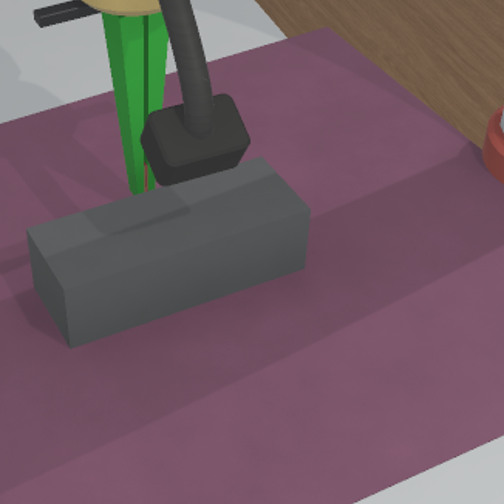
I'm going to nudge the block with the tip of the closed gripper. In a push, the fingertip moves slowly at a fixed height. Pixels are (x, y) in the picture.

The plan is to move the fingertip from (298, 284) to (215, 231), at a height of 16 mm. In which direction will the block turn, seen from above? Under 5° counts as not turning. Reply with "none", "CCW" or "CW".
CCW

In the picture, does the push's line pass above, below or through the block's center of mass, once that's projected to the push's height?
Above it

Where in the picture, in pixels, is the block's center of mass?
(169, 249)

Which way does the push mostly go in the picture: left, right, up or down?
left
